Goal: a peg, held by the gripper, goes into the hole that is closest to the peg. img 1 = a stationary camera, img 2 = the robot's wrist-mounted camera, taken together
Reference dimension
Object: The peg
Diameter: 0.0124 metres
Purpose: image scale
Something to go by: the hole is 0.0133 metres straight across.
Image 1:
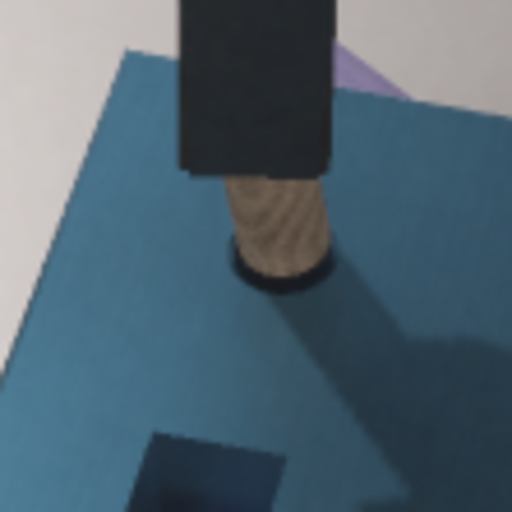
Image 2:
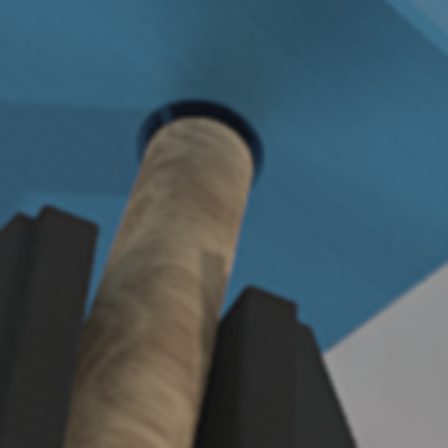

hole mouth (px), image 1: [283, 251]
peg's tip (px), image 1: [284, 239]
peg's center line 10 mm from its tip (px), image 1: [274, 192]
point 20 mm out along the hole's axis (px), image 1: [277, 154]
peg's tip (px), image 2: [198, 165]
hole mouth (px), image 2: [200, 152]
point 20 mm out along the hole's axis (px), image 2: [169, 258]
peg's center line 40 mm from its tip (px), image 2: [136, 380]
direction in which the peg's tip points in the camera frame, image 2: [0.11, -0.43, 0.90]
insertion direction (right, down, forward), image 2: [0.13, -0.50, 0.85]
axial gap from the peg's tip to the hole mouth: 2.2 mm
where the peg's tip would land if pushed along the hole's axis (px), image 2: [201, 155]
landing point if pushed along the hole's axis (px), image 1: [285, 249]
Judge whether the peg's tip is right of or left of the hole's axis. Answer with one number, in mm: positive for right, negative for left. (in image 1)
0.2
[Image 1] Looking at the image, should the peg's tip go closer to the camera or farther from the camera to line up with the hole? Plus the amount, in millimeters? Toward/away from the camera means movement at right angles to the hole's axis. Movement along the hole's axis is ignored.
closer, 0.3 mm
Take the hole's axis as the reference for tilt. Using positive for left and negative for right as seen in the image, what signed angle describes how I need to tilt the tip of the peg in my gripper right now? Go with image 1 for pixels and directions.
5°
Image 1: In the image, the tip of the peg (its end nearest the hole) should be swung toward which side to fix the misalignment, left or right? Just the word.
left
